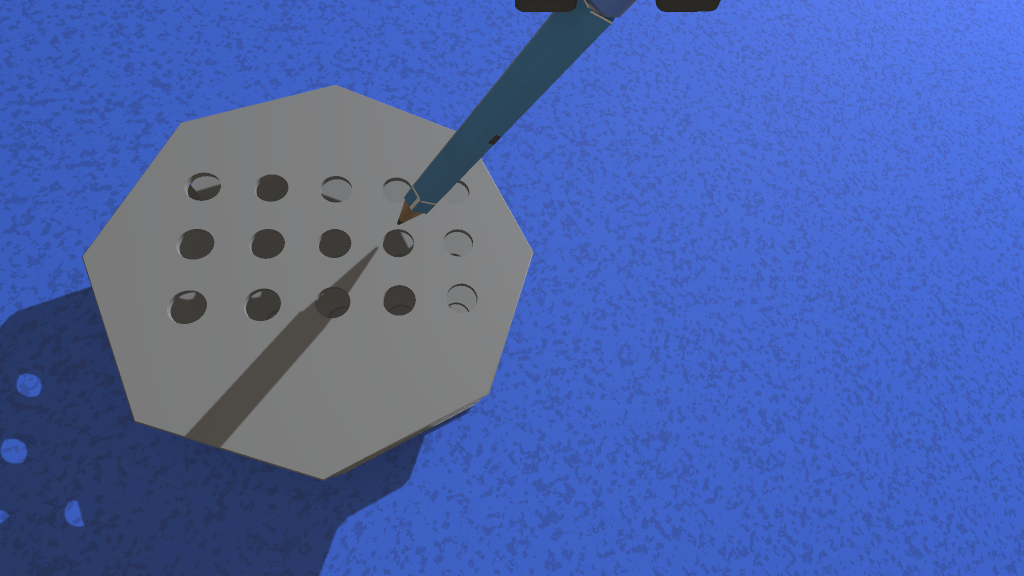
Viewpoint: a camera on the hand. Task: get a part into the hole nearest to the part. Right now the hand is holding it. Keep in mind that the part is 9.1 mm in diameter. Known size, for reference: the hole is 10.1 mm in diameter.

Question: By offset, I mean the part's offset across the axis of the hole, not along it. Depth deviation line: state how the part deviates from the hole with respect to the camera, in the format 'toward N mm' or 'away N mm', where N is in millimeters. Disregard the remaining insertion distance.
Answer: away 4.6 mm

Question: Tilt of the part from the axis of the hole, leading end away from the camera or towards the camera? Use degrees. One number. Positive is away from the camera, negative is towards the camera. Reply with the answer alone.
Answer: +3

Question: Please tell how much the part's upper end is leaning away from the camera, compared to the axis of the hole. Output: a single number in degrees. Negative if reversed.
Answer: -3

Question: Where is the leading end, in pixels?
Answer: (398, 223)

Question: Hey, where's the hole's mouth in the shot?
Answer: (398, 243)

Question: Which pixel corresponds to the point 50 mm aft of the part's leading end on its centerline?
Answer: (471, 141)

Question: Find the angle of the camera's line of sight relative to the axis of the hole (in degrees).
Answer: 25°

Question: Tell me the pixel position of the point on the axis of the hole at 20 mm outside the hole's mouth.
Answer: (396, 214)

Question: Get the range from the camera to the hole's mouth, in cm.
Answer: 15.6 cm

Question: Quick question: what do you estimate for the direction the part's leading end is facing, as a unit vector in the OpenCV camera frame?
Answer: [-0.54, 0.28, 0.79]

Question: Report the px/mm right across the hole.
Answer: 3.1

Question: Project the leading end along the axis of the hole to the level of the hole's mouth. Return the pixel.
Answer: (398, 230)

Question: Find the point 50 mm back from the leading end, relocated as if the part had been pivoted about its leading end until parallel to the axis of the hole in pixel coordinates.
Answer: (391, 121)
